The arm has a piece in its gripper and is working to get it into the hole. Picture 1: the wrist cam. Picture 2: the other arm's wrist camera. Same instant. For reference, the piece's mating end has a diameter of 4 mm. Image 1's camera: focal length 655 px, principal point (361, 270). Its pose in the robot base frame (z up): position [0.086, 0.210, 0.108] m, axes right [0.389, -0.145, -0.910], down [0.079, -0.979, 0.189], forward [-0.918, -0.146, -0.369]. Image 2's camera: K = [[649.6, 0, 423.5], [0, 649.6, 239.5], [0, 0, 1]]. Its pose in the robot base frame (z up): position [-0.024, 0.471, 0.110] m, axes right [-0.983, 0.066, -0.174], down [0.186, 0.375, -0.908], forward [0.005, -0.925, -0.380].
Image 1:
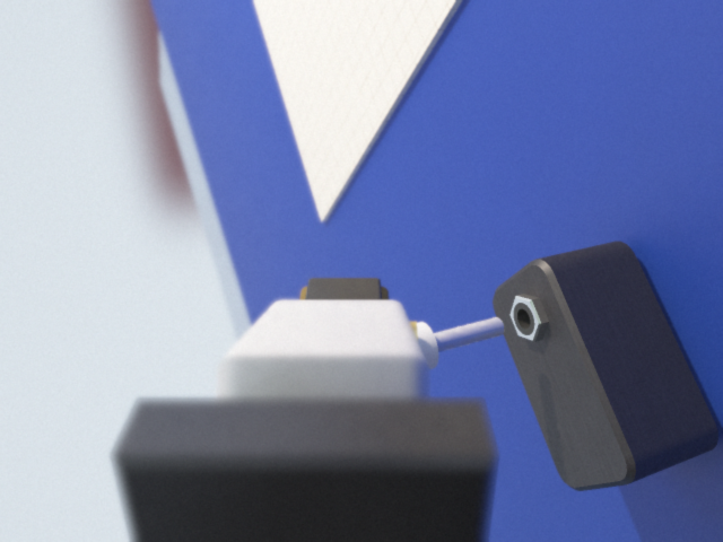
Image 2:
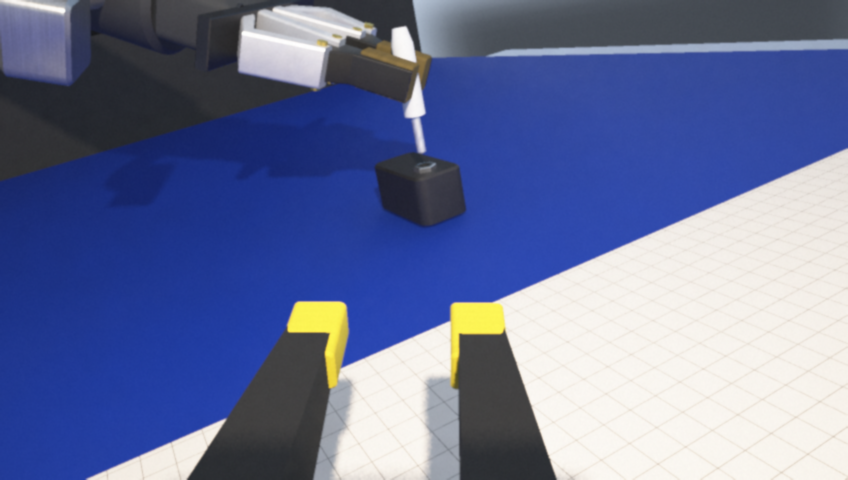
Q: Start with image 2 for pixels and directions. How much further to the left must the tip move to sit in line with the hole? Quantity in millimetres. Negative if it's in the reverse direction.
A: -0.2
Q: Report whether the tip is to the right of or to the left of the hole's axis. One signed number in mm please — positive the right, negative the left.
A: -0.2
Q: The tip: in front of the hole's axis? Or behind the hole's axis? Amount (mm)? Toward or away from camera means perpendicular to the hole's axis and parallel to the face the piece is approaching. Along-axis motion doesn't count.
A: Behind, 0.1 mm
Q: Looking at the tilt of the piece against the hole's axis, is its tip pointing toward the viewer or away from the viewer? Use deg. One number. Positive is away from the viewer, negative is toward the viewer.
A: 0
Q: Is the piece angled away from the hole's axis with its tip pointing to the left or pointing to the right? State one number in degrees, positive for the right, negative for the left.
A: 0
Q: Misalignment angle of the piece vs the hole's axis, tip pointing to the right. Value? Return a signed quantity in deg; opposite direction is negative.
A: 0
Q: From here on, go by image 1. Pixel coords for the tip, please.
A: (500, 325)
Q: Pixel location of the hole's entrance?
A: (523, 319)
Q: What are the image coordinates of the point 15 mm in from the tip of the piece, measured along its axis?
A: (439, 342)
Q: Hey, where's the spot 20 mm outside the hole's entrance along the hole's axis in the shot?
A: (443, 340)
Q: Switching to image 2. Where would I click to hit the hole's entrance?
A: (424, 165)
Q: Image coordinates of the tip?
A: (421, 152)
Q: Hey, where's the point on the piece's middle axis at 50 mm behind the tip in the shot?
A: (401, 43)
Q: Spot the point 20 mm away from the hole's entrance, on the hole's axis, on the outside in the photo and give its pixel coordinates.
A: (417, 123)
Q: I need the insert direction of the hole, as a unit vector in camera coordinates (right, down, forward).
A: [0.17, 0.91, 0.38]
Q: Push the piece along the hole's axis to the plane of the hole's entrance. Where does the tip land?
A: (424, 165)
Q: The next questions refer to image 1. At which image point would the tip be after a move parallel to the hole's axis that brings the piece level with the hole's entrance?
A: (524, 319)
